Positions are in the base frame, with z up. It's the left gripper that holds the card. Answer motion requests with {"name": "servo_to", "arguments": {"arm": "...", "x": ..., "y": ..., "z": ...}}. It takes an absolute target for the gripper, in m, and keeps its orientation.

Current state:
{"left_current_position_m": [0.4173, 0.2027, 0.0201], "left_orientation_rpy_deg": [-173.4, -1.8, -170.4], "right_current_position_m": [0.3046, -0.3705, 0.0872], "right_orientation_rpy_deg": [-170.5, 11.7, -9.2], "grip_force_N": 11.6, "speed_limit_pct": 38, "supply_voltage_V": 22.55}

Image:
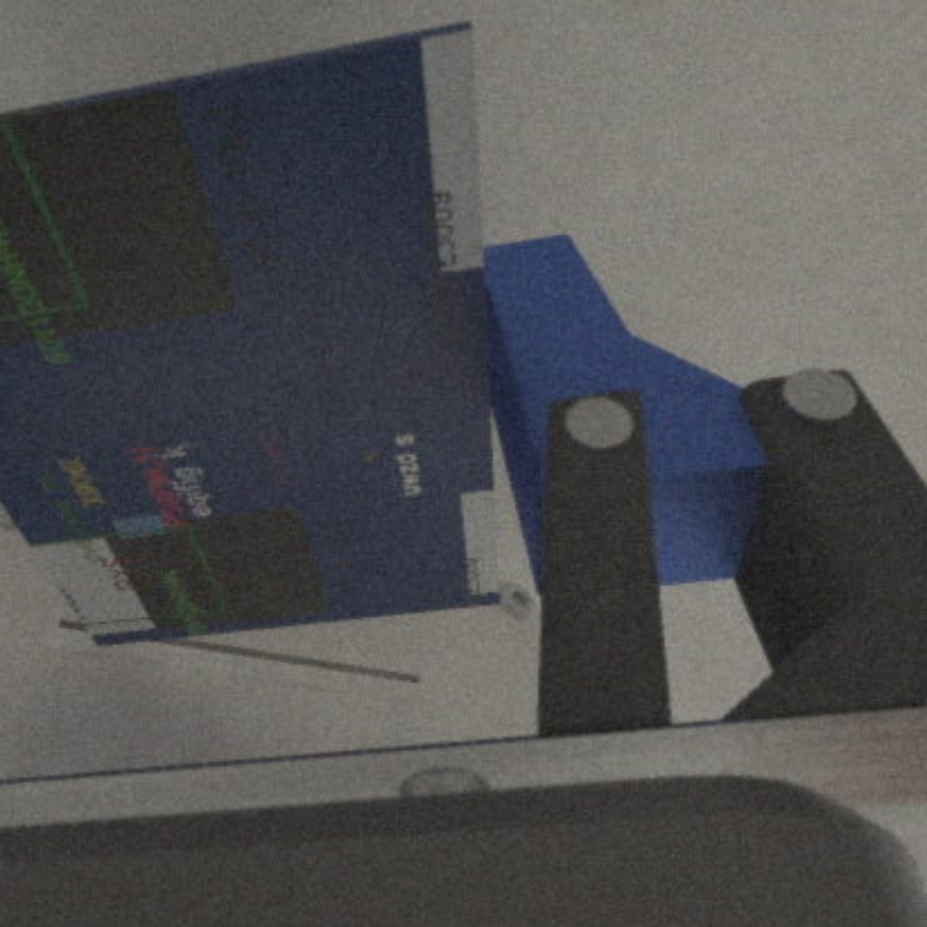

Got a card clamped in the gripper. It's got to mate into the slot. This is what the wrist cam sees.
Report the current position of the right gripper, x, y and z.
[0.3046, -0.3705, 0.0872]
